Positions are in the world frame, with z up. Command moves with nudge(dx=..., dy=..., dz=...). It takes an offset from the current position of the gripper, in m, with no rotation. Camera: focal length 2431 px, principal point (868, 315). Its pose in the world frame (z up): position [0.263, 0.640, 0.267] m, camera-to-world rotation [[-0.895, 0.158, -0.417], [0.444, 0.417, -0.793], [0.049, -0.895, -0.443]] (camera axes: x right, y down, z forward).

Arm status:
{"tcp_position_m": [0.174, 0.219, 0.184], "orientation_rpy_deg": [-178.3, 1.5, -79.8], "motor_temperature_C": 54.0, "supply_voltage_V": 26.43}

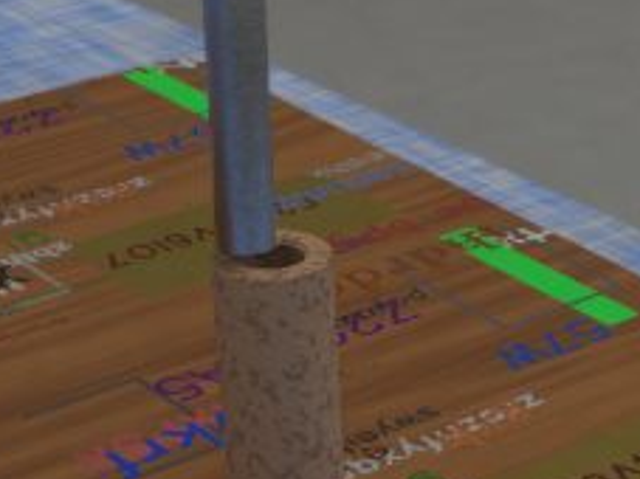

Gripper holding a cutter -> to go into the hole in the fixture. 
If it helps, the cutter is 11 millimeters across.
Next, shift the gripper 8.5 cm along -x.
nudge(dx=-0.085, dy=0.000, dz=0.000)

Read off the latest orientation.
[-178.3, 1.5, -79.8]
